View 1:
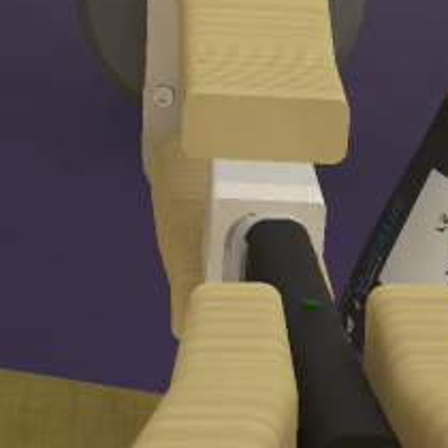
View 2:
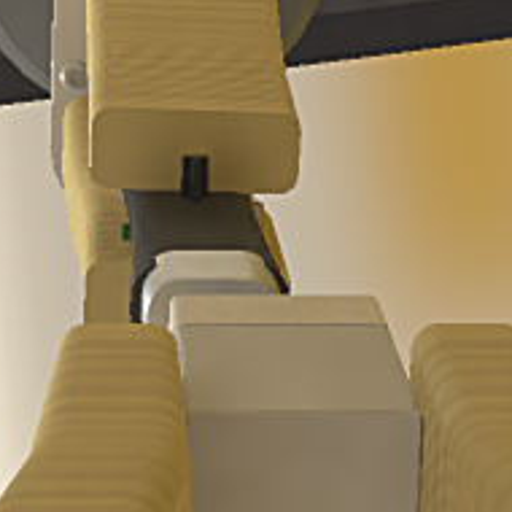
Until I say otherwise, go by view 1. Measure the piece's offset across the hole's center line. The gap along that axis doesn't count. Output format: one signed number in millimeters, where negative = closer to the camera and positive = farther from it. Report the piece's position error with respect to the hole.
-4.4

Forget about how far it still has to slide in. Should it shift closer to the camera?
No

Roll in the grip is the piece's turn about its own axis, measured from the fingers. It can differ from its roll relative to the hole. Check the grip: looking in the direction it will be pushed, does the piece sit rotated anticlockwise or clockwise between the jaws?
It sits rotated clockwise between the jaws.

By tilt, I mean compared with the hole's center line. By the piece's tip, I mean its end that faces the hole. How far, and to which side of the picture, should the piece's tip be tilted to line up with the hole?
4° to the right

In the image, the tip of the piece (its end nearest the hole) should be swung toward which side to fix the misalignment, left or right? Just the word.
right

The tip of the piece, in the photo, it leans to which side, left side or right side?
left
